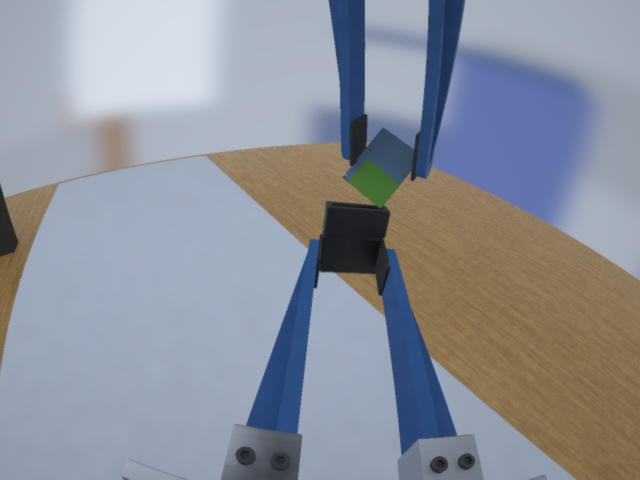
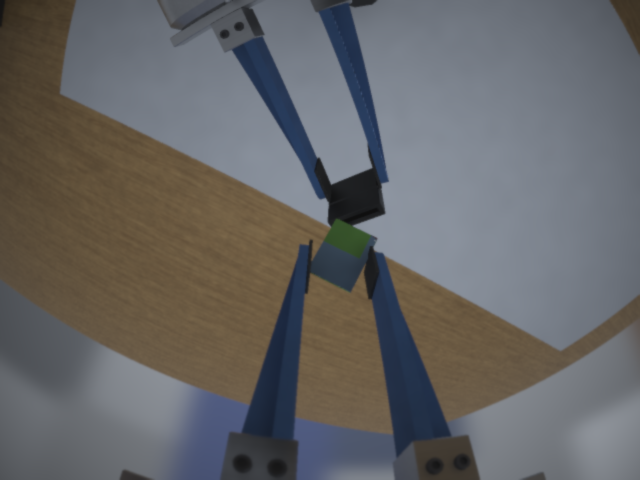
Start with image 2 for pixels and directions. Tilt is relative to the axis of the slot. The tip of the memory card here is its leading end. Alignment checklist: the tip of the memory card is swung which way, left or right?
right

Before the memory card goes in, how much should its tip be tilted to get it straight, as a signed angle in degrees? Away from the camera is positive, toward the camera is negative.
+18°

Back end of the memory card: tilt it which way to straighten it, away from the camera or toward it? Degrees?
Toward the camera, 18°

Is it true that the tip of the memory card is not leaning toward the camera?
No

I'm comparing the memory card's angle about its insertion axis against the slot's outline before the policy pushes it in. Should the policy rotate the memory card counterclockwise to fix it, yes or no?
Yes.

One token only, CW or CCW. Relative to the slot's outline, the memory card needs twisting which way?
CCW

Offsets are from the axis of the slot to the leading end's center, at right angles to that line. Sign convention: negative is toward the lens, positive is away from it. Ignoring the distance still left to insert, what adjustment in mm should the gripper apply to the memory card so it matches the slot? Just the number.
-1.9

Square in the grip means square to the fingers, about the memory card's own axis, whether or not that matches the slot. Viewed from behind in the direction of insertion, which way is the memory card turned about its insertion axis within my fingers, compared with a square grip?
Anticlockwise

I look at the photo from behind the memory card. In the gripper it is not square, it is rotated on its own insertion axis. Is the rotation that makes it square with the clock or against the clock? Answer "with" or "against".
with
